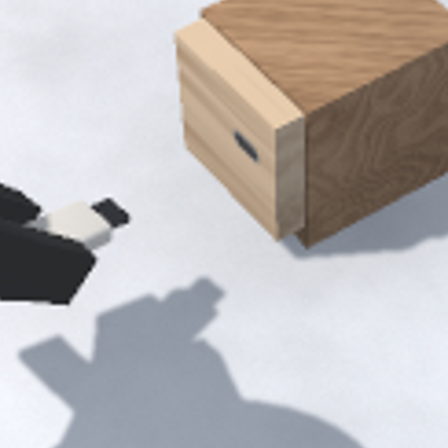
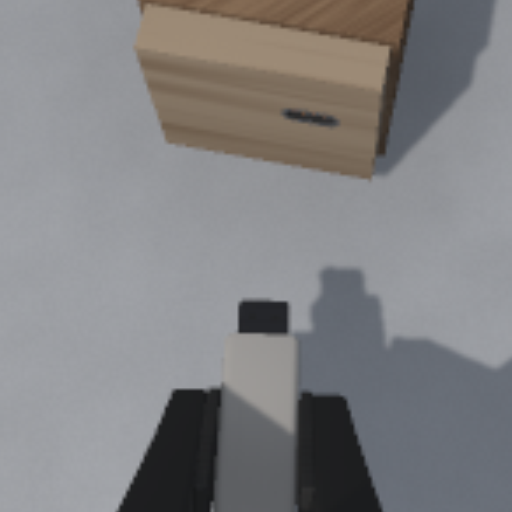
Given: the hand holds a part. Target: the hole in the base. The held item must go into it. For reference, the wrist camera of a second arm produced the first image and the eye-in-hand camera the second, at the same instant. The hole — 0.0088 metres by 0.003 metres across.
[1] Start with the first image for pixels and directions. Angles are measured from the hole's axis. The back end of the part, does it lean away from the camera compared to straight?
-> No

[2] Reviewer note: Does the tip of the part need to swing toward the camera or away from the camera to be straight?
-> The tip needs to swing 16° toward the camera.

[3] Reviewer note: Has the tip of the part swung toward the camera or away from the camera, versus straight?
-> The tip has swung 16° away from the camera.
